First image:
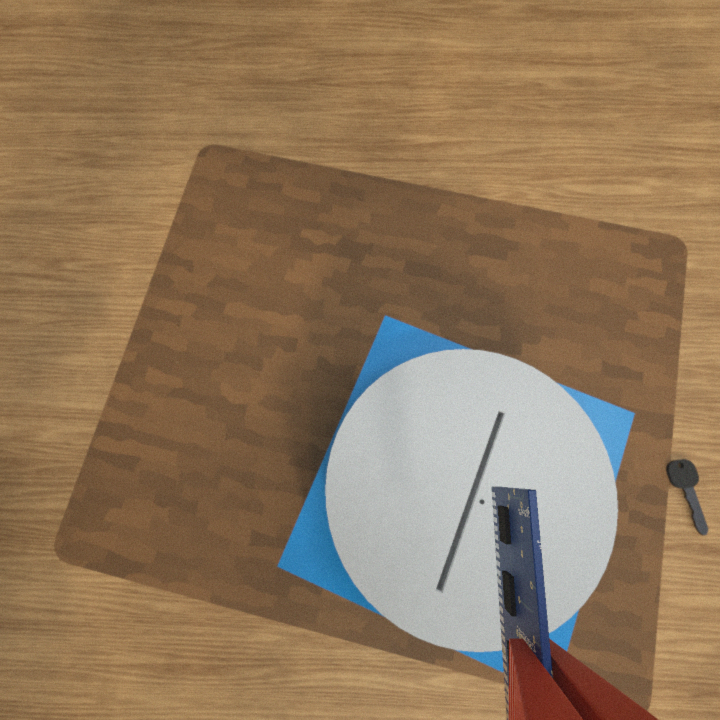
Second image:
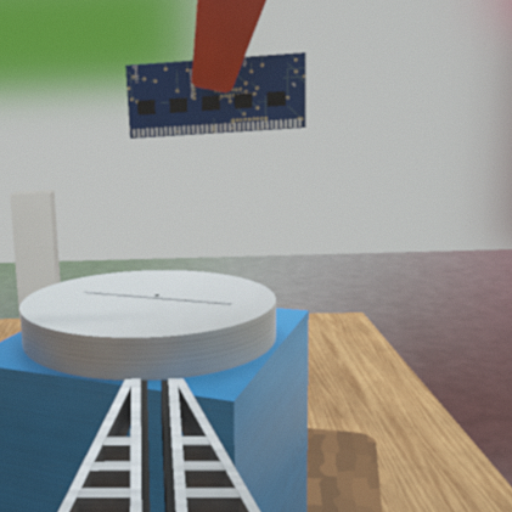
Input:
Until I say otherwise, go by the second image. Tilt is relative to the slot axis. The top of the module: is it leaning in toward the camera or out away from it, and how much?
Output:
In toward the camera, 2.4 degrees
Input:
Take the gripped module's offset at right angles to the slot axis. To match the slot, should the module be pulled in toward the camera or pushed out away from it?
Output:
Pushed out
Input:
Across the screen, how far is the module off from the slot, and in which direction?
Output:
31.1 mm to the right
